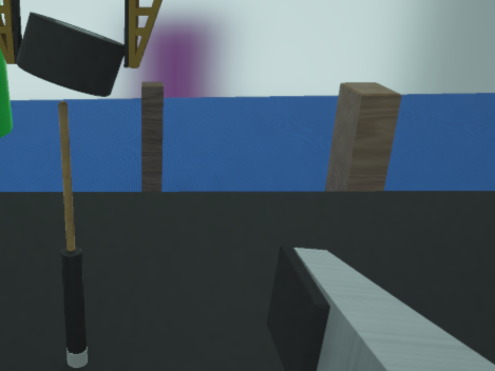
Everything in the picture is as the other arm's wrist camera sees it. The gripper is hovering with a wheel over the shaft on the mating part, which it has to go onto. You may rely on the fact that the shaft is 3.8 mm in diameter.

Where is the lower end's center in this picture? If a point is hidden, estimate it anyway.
(63, 80)
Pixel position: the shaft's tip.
(62, 101)
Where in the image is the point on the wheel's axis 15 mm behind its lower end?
(75, 42)
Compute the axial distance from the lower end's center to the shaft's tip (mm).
7.9
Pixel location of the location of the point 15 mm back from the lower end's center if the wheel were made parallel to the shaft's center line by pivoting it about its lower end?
(61, 40)
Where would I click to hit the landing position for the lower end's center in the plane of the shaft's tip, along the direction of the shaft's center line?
(64, 100)
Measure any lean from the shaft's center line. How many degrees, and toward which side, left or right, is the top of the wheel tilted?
21 degrees, right
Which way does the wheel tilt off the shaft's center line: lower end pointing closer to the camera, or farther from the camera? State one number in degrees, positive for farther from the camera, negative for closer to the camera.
-2
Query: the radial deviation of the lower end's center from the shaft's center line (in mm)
2.9
